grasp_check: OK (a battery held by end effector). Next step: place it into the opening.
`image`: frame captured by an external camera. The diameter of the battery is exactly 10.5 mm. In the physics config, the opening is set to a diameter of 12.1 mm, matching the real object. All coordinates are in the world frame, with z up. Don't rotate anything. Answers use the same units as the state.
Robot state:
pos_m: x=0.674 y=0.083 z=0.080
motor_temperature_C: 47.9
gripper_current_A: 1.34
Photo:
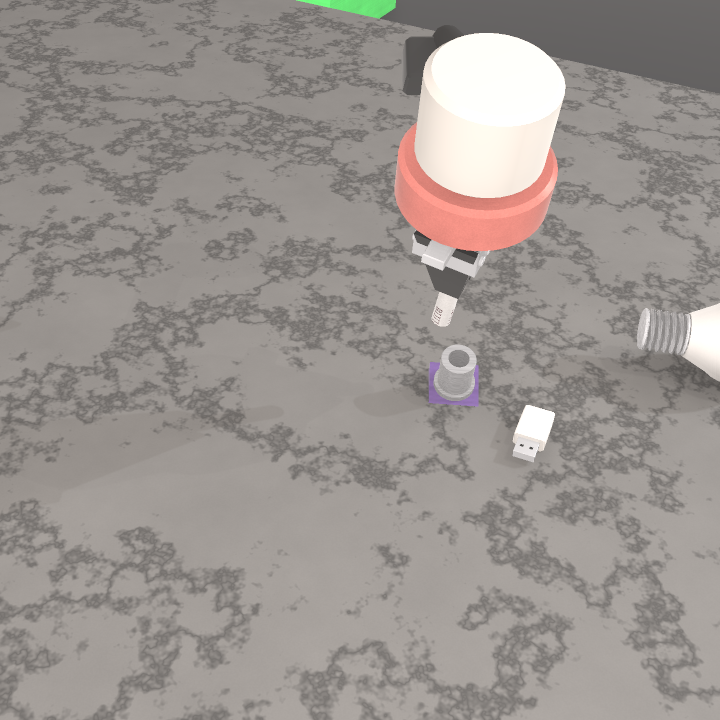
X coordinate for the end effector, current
0.674 m
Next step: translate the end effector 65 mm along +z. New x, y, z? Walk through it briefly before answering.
Now at x=0.674 y=0.083 z=0.080
Move by x=0.000 y=0.000 z=0.065
x: 0.674 + 0.000 = 0.674
y: 0.083 + 0.000 = 0.083
z: 0.080 + 0.065 = 0.145
Final answer: x=0.674 y=0.083 z=0.145
